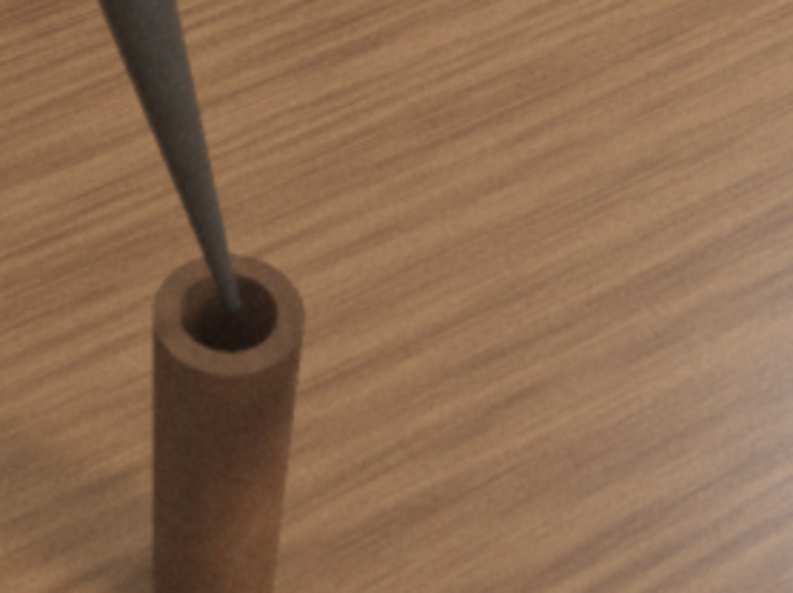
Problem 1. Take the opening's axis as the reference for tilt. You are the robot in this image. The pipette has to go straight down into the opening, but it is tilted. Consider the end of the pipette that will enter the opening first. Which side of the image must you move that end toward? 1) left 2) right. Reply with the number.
1
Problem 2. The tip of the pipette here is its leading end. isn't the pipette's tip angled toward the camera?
yes
